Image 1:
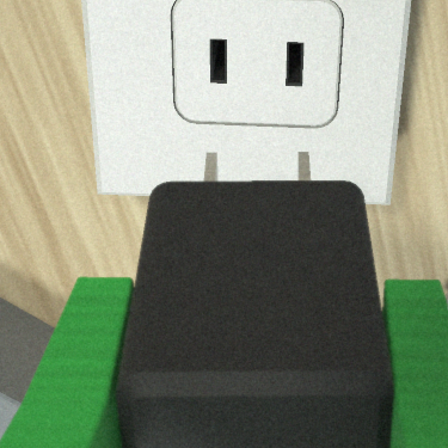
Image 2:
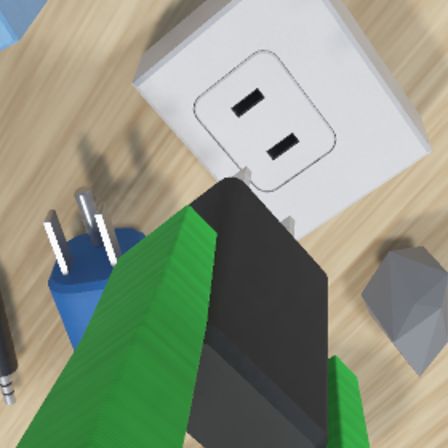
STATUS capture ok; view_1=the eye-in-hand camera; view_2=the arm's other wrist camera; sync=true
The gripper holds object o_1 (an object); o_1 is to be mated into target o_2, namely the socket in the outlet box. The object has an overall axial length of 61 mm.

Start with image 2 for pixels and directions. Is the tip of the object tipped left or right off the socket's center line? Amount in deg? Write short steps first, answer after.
Tip at (258, 202)
50 mm back along its center line: (236, 368)
If it were straight, that would be at (252, 368)
The difference has a component of 16.4 px left
At about 7.01 px/mm, that's 16.4 / 7.01 = 2.3 mm
Its tail end leans asin(2.3 / 50) = 3° that way, so its tip points right
Final answer: right, 3 degrees
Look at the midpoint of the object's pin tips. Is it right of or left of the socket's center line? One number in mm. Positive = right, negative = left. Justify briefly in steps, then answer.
Tip at (258, 202), socket at (265, 125)
Gap along the axis ≈ 38.0 mm
Pushed straight in, it lands at (261, 120)
Its miss has a component of 4.4 px left
Scale that way ≈ 4.49 px/mm
Offset = 4.4 / 4.49 = 1.0 mm
Final answer: -1.0
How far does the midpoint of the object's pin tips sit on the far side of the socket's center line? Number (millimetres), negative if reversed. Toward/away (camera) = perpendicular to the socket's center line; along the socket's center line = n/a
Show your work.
Image 2: tip at (258, 202), socket at (265, 125)
Image 1: tip at (257, 171), socket at (256, 62)
Let g be the gap along the axis, d the offset away from image 2's camera, and s the offset to the right in image 2
s ≈ -1.0 mm
In image 2 it looks 13.9 mm out along the axis: 0.39 g + 0.92 d + 0.01 s = 13.9
In image 1 it looks 14.5 mm out along the axis: 0.39 g - 0.54 d + 0.74 s = 14.5
Solving: g = 37.8 mm, d = -0.9 mm
Final answer: -0.9
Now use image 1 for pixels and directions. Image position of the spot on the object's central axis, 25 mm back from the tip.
(257, 261)
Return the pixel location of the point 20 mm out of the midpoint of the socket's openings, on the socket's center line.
(252, 115)
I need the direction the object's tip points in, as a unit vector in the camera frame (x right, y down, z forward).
[-0.03, -0.61, 0.79]
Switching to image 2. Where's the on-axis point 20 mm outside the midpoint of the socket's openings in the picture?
(264, 164)
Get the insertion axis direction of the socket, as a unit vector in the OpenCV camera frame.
[0.00, -0.64, 0.77]
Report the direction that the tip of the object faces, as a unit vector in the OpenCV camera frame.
[0.05, -0.64, 0.77]
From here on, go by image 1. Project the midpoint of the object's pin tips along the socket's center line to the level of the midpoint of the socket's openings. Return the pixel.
(265, 62)
